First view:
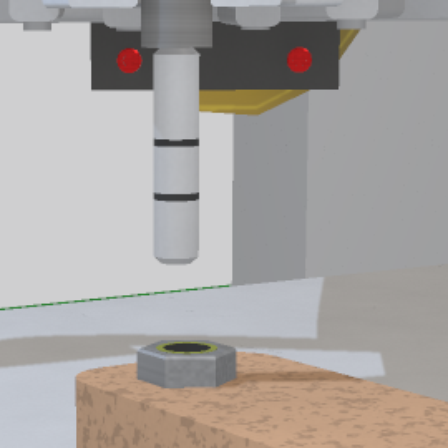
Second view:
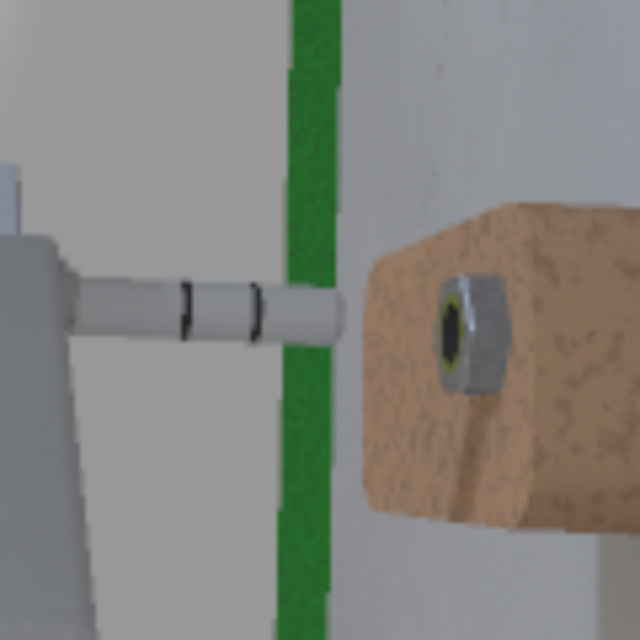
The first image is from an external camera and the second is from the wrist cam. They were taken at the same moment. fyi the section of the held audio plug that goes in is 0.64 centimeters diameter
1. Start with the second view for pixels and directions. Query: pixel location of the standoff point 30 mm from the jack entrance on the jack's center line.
(175,321)

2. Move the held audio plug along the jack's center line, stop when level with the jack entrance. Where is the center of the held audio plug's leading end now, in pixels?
(453,322)

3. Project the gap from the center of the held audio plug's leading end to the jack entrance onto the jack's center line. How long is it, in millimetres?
12 mm

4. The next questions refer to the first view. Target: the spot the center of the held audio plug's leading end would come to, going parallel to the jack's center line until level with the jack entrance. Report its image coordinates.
(176,347)

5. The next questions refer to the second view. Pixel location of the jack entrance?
(450,334)

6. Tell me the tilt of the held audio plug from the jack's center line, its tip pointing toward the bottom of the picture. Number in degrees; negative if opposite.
0

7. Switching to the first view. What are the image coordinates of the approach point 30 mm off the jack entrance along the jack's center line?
(187,136)

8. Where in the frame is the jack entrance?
(186,347)

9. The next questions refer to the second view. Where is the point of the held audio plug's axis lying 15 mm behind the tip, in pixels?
(201,311)

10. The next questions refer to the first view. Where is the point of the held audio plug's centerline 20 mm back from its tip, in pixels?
(176,120)

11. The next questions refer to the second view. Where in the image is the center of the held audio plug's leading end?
(340,317)

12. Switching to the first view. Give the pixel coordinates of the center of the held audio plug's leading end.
(176,262)

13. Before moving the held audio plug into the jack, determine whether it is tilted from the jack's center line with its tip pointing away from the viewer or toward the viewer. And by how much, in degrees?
0 degrees

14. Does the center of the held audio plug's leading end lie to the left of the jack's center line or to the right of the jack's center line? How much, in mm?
2 mm left
